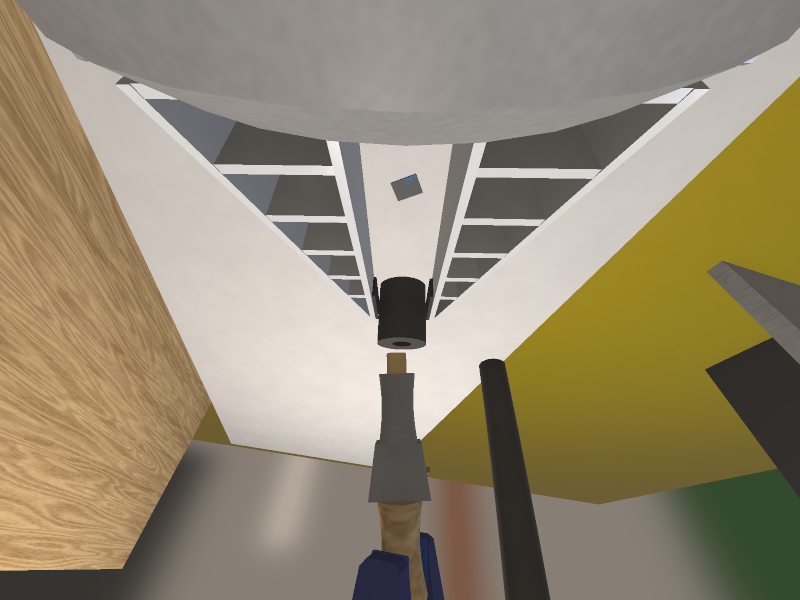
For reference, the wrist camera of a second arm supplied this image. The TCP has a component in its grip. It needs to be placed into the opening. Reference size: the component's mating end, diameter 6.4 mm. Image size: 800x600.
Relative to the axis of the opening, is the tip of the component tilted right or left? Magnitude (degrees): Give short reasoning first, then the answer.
Tip at (396, 353)
50 mm back along its center line: (400, 533)
If it were straight, that would be at (391, 542)
The difference has a component of 9.3 px right
At about 3.68 px/mm, that's 9.3 / 3.68 = 2.5 mm
Its tail end leans asin(2.5 / 50) = 3° that way, so its tip points left
Final answer: 3° left
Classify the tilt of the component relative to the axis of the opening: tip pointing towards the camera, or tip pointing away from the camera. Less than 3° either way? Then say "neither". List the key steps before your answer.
If it were straight, the component would be seen about 78° from end-on
It's seen about 85° from end-on
Its tail end leans 85 - 78 = 7° away from the camera, so its tip points towards the camera
Final answer: towards
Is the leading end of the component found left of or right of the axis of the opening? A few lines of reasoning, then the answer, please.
Tip at (396, 353), opening at (401, 344)
Gap along the axis ≈ 6.4 mm
Pushed straight in, it lands at (396, 334)
Its miss has a component of 5.0 px left
Scale that way ≈ 2.79 px/mm
Offset = 5.0 / 2.79 = 1.8 mm
Final answer: left
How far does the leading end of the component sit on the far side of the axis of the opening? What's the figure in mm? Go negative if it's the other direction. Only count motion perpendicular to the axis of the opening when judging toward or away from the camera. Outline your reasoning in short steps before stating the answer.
Tip at (396, 353), opening at (401, 344)
Gap along the axis ≈ 6.4 mm
Pushed straight in, it lands at (396, 334)
Its miss has a component of 9.7 px towards the camera
Scale that way ≈ 0.73 px/mm
Offset = 9.7 / 0.73 = 13.3 mm
Final answer: -13.3
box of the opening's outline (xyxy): [392, 341, 411, 346]
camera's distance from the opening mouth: 11.2 cm
